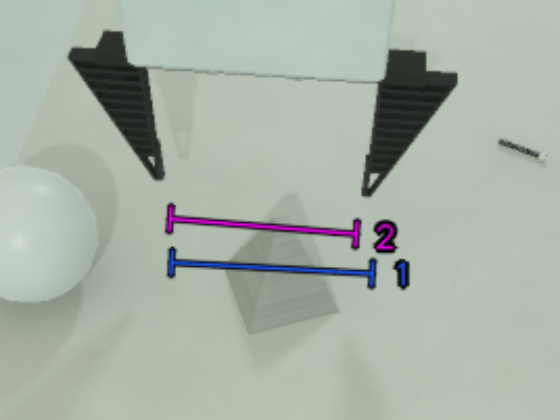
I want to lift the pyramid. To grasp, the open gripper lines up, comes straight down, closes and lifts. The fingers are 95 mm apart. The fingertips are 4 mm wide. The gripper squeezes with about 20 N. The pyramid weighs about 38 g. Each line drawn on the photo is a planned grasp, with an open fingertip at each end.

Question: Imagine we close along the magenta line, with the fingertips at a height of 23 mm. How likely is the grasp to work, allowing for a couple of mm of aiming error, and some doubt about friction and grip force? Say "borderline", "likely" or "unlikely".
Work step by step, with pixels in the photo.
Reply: Open fingertips: [170, 218] and [356, 234]
Way in: clear.
Between the pads: nothing. They close 1 mm to the side of it.
Answer: unlikely
